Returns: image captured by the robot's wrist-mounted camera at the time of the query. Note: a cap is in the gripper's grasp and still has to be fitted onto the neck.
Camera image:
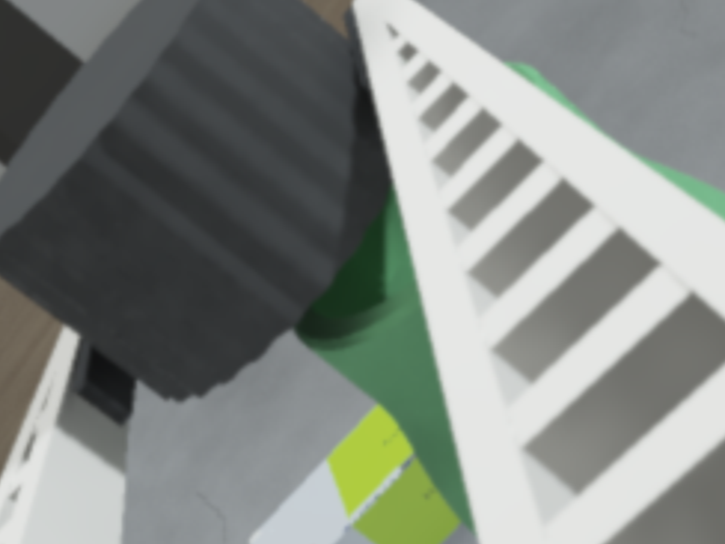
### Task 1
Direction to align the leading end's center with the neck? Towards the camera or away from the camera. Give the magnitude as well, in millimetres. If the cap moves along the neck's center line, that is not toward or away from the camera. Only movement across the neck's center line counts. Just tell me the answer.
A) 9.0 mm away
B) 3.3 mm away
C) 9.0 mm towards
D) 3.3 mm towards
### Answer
C
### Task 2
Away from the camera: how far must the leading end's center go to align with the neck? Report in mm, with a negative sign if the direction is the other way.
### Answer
-9.0
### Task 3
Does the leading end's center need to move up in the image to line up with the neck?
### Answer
Yes
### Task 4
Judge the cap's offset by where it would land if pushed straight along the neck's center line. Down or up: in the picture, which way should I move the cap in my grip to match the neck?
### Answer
up
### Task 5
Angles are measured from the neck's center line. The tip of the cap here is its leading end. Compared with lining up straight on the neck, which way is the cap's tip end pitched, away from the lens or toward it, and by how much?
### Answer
Toward the lens, 3°
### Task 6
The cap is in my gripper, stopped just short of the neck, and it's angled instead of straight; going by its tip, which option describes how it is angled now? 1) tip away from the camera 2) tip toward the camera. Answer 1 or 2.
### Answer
2
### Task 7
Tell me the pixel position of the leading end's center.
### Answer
[279, 237]
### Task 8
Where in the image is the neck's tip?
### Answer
[406, 197]
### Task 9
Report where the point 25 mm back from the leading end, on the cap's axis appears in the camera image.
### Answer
[114, 105]
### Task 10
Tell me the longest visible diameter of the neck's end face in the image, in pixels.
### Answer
344 px
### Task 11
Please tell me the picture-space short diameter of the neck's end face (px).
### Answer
138 px
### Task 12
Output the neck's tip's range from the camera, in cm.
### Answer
15.6 cm
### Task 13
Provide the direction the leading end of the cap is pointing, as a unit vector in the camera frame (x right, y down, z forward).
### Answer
[0.75, 0.62, 0.22]
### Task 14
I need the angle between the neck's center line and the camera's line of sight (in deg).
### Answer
67°
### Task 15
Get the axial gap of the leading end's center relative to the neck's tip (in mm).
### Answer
5.2 mm
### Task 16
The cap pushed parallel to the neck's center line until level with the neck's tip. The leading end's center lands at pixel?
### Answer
[311, 263]
